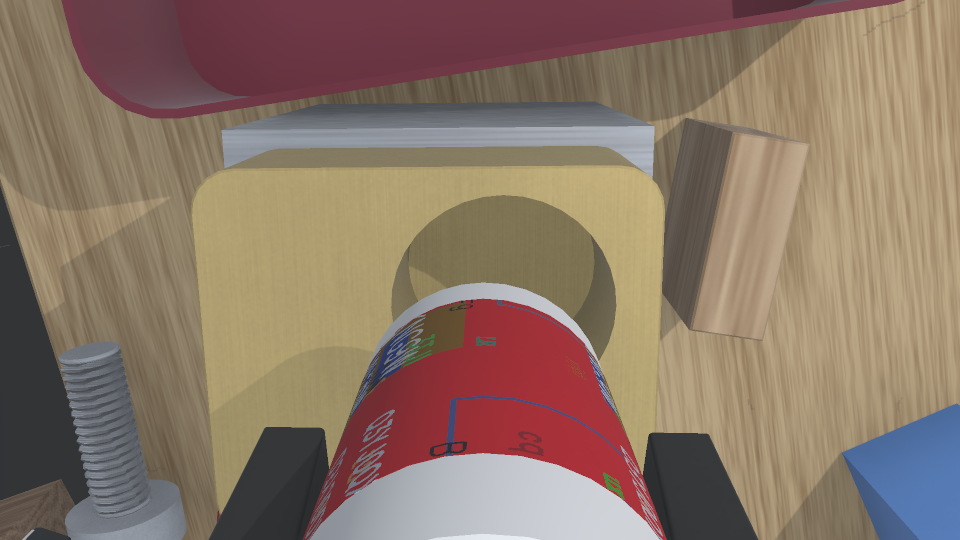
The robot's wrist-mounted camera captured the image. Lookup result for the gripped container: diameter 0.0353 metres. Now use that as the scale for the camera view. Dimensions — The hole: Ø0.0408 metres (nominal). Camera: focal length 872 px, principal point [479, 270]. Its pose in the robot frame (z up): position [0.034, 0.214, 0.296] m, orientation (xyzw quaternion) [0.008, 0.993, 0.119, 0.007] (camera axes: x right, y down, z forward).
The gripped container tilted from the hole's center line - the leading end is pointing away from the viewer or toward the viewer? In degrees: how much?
0°
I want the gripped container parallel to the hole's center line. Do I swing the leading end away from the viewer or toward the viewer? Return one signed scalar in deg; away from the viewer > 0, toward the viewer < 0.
0
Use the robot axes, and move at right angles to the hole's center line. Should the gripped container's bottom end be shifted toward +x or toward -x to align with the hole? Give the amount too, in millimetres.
-x, 3.4 mm
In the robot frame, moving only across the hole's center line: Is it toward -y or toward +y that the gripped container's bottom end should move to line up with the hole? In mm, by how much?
-y, 5.0 mm
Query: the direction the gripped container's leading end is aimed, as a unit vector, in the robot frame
[0.01, 0.00, -1.00]
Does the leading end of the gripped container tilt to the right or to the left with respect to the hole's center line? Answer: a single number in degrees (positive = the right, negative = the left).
0
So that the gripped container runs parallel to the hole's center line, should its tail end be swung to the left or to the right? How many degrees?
0°
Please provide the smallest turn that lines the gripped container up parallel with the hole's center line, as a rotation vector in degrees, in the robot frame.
[0, 0, 0]
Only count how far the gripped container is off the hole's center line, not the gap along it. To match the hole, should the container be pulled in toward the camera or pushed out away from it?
Pulled in
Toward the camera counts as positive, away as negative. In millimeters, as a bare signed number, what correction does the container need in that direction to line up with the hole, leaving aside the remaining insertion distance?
5.0
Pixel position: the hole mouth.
[503, 306]
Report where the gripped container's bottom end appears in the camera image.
[484, 393]
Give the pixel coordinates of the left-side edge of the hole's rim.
[391, 308]
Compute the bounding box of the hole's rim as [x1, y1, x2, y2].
[391, 196, 615, 410]
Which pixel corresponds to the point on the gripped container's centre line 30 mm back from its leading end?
[484, 489]
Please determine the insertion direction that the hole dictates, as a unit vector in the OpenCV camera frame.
[0.01, -0.24, 0.97]
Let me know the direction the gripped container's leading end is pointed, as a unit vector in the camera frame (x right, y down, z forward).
[0.00, -0.24, 0.97]
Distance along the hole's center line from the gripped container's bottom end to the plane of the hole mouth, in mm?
29.4 mm
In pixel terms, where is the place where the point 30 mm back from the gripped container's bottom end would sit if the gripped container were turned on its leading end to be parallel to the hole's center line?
[482, 489]
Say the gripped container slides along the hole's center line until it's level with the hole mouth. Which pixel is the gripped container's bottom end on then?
[485, 333]
